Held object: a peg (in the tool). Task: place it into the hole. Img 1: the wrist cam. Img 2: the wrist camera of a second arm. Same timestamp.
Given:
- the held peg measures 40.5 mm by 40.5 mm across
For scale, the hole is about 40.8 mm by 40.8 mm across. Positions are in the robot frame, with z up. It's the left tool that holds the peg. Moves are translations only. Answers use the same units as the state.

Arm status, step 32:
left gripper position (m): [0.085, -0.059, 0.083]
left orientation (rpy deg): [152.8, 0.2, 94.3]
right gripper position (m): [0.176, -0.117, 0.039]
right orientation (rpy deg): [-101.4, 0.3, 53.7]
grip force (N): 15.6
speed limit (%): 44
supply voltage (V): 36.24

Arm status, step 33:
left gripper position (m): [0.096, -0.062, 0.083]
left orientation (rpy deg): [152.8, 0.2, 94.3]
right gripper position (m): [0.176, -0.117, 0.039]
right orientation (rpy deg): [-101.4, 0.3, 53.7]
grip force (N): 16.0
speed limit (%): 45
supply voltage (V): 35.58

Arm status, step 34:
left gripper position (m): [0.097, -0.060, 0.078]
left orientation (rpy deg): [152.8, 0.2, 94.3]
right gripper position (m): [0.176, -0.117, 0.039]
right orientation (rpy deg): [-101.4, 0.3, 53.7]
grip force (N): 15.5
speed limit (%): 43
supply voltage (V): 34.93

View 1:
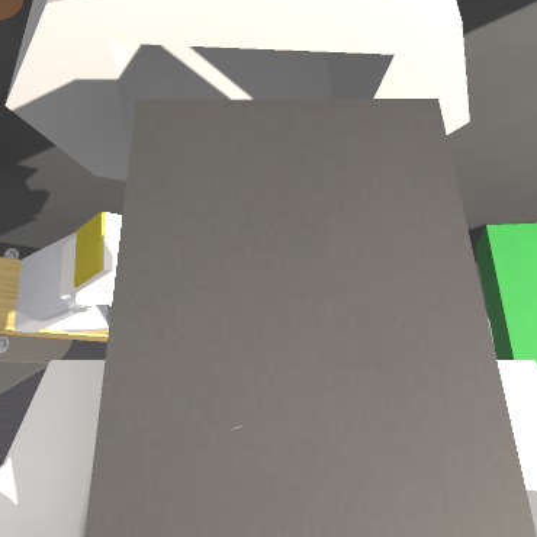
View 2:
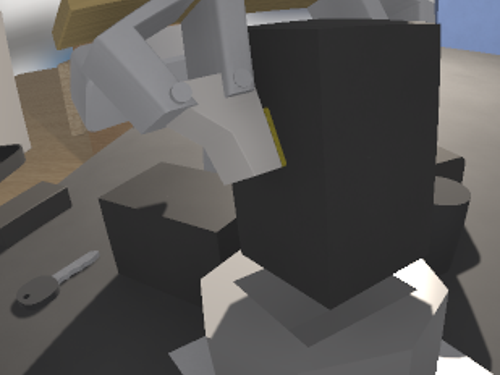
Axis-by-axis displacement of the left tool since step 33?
[0.001, 0.002, -0.005]
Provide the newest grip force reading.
15.5 N
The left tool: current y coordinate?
-0.060 m
